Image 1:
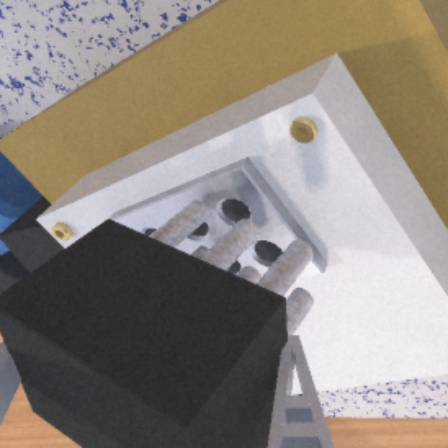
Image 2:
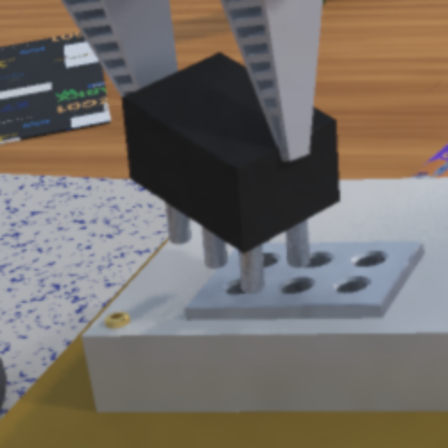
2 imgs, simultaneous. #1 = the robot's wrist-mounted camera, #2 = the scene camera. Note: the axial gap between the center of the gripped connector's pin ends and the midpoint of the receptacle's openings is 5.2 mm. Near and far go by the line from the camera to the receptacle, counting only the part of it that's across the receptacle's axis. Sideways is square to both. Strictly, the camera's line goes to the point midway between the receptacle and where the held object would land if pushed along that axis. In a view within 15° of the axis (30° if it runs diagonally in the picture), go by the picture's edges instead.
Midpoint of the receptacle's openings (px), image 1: [210, 247]
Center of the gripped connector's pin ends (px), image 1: [250, 252]
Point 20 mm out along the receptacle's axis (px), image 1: [159, 328]
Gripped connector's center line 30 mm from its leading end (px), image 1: [126, 384]
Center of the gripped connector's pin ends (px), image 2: [239, 249]
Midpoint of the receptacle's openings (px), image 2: [306, 272]
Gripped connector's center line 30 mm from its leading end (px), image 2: [230, 129]
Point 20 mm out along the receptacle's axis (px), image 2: [291, 184]
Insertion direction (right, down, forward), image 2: [0.10, 0.95, 0.30]
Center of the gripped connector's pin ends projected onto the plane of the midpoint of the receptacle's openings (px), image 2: [243, 272]
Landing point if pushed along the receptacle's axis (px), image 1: [260, 233]
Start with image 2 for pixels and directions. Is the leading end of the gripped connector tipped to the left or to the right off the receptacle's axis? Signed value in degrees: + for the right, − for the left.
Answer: -5
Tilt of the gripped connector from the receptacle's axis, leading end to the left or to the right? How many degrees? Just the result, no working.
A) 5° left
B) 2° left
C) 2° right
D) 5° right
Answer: A
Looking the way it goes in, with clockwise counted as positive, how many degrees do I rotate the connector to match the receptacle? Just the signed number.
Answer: -32
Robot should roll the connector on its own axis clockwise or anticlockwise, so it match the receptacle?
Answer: anticlockwise
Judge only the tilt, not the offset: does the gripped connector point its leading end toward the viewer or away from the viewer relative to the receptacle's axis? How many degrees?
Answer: Away, 13°
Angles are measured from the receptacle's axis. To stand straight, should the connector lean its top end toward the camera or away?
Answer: away
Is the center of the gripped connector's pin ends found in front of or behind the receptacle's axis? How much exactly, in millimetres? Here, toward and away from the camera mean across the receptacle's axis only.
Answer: Behind, 6.4 mm
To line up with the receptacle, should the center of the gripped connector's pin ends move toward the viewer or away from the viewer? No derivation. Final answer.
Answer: Toward
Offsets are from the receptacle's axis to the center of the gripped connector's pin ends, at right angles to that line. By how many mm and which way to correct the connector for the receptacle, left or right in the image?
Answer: 12.7 mm right
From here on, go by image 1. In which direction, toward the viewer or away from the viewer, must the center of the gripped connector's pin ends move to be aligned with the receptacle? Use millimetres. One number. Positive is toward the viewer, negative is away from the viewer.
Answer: -11.8
